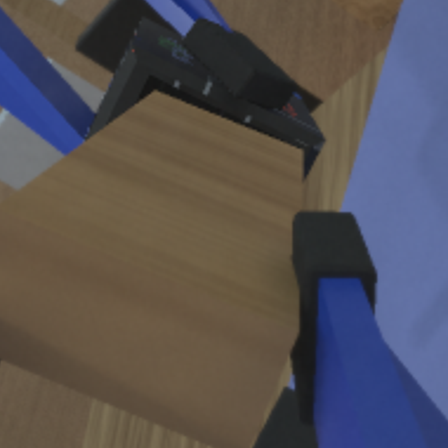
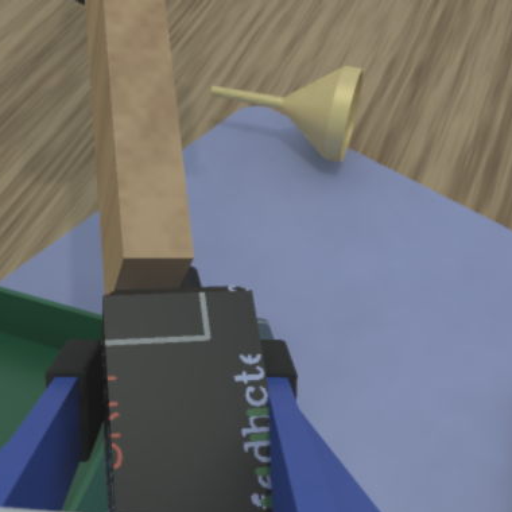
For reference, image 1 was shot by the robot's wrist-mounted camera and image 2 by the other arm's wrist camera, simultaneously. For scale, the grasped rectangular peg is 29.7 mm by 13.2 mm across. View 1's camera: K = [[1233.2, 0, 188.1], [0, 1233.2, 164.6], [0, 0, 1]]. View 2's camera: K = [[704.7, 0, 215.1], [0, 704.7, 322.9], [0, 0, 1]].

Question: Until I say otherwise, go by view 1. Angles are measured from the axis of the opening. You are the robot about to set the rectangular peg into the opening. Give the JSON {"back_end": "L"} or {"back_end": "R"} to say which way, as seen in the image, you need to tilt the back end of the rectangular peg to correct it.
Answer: {"back_end": "R"}
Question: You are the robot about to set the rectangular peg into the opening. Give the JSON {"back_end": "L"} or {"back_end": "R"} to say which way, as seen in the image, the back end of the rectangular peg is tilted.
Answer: {"back_end": "L"}
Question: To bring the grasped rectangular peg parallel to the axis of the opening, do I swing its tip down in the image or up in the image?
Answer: up
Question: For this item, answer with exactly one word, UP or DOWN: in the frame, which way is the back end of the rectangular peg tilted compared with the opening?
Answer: UP
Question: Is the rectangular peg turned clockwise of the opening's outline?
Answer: No.
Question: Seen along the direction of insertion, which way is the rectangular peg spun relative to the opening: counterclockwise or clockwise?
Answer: It's spun counterclockwise.
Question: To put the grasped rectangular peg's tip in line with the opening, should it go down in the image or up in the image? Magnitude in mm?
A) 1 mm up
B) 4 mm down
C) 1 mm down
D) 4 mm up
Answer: C
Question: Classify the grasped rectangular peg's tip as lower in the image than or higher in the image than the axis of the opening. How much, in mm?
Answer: higher, 1 mm
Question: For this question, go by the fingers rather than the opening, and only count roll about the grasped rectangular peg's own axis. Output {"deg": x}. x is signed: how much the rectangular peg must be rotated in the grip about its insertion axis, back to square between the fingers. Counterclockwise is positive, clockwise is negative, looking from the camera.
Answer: {"deg": 21}
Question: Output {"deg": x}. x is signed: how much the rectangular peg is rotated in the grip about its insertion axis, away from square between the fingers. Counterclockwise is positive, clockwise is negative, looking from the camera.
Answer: {"deg": -21}
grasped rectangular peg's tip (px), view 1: (215, 152)
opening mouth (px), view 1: (206, 147)
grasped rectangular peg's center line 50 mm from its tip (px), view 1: (191, 199)
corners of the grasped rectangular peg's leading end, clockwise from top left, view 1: (155, 90), (303, 150), (276, 214), (129, 155)
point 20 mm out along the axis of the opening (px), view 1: (208, 169)
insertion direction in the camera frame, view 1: [0.00, -0.21, 0.98]
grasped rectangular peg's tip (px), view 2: (146, 289)
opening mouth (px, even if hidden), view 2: (160, 336)
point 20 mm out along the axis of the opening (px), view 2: (152, 249)
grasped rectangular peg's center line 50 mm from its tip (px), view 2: (128, 84)
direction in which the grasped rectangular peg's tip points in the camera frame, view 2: [0.11, 0.94, -0.32]
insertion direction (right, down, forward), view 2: [0.12, 0.90, -0.43]
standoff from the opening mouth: 11 mm
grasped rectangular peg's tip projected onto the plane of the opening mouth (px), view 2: (151, 339)
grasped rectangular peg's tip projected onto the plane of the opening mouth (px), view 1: (214, 141)
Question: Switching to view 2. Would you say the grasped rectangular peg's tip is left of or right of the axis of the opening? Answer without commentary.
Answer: left
